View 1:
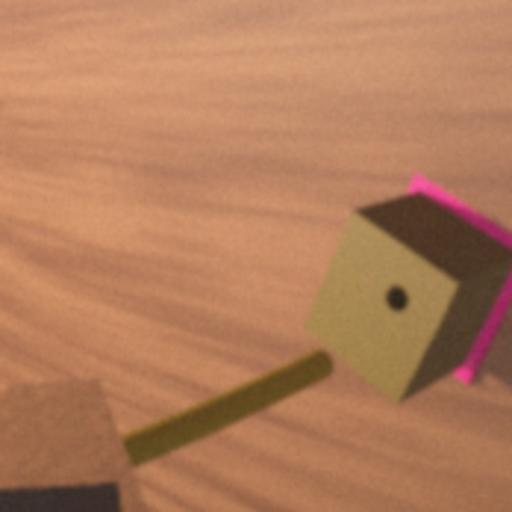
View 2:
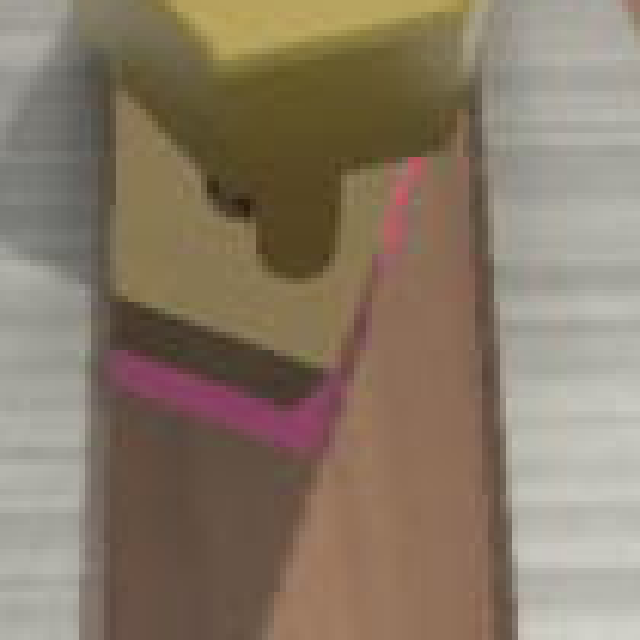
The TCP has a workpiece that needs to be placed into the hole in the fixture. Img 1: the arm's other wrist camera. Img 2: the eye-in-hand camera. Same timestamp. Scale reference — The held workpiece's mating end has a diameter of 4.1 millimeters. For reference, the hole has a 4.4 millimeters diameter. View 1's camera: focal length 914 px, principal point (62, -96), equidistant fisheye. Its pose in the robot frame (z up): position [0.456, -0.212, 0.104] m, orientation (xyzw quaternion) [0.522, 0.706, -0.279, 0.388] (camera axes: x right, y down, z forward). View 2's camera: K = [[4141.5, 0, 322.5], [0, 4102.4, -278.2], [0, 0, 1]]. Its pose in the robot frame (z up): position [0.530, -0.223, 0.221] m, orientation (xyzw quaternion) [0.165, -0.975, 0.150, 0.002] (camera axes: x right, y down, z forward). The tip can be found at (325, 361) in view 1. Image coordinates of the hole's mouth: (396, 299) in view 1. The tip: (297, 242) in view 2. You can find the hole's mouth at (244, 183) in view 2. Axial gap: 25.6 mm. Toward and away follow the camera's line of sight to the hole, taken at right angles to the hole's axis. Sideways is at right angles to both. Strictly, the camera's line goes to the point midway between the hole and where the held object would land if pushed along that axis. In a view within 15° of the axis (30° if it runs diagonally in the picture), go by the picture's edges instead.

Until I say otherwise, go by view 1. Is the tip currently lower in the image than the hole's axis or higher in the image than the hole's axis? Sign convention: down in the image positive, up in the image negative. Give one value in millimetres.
4.2
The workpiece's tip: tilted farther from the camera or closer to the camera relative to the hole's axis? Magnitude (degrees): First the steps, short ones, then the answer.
If it were straight, the workpiece would be seen about 43° from end-on
It's seen about 51° from end-on
Its back end leans 51 - 43 = 8° farther from the camera, so its tip points closer to the camera
Answer: 8° closer
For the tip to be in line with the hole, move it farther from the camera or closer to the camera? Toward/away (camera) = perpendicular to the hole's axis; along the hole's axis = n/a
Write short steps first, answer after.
Tip at (325, 361), hole at (396, 299)
Gap along the axis ≈ 25.6 mm
Pushed straight in, it lands at (434, 311)
Its miss has a component of 30.0 px closer to the camera
Scale that way ≈ 5.34 px/mm
Offset = 30.0 / 5.34 = 5.6 mm
Answer: Farther
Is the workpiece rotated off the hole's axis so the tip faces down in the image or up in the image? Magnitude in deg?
3° up
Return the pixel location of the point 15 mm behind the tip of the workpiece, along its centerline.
(235, 405)
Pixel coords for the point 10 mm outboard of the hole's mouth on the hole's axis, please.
(357, 315)
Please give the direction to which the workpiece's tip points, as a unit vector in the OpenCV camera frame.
[0.86, -0.06, 0.50]
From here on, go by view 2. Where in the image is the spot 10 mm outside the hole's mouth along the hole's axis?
(265, 153)
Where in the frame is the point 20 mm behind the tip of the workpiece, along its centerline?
(296, 142)
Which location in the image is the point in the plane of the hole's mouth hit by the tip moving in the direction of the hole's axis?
(239, 309)
